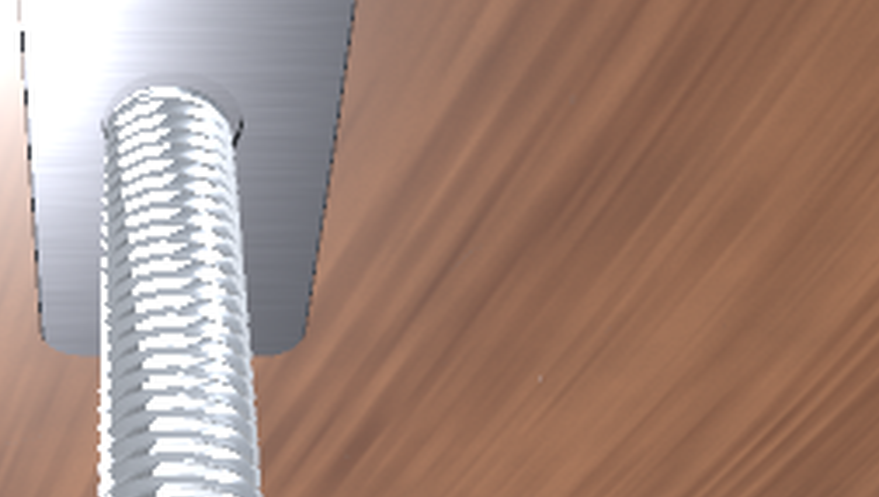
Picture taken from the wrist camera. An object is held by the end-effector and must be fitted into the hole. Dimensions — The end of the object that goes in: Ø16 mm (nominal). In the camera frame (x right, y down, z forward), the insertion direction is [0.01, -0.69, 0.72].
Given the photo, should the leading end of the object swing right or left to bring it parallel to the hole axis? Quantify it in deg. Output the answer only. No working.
0°
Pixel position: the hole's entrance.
[172, 125]
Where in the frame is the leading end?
[168, 131]
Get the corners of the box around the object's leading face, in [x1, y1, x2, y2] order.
[110, 87, 226, 173]
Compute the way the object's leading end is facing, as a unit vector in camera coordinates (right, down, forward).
[0.00, -0.69, 0.72]
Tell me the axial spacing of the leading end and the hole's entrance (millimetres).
1.2
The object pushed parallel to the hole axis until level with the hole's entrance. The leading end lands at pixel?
[168, 124]
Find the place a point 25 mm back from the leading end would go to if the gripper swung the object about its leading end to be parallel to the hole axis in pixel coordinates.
[172, 282]
